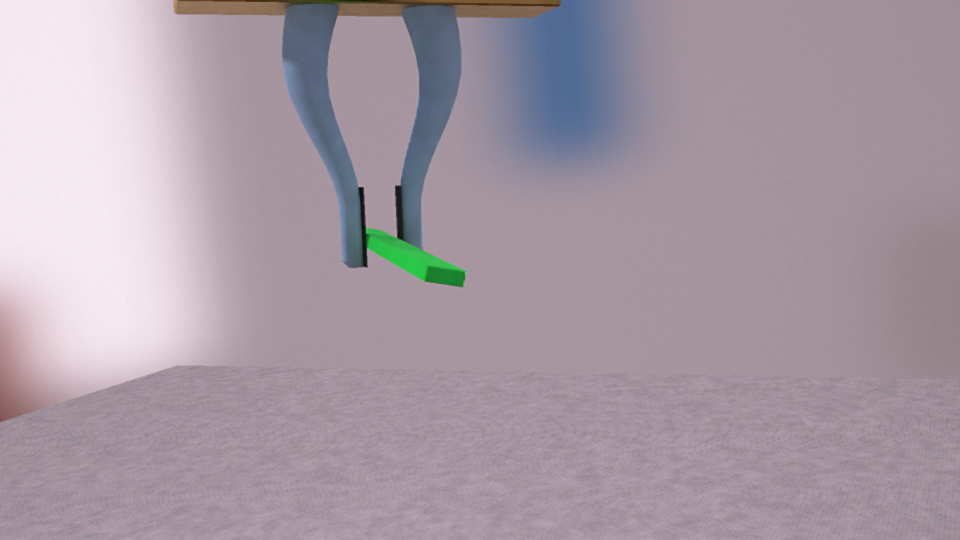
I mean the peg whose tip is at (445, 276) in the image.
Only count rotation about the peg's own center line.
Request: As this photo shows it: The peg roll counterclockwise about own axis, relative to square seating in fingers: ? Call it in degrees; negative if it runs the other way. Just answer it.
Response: -12.5
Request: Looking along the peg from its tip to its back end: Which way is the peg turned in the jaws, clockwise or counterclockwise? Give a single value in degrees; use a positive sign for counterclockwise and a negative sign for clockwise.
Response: -12.5
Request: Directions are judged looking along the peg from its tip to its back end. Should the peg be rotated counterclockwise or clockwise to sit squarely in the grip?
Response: Counterclockwise
